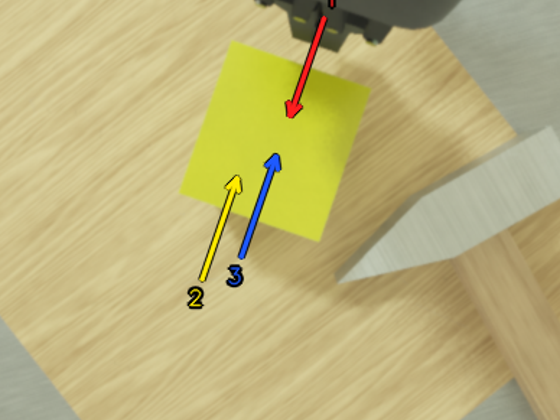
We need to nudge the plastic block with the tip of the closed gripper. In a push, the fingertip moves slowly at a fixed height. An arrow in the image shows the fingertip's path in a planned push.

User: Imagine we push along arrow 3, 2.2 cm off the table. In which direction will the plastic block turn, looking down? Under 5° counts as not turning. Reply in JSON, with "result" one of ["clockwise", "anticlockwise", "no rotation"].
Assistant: {"result": "no rotation"}
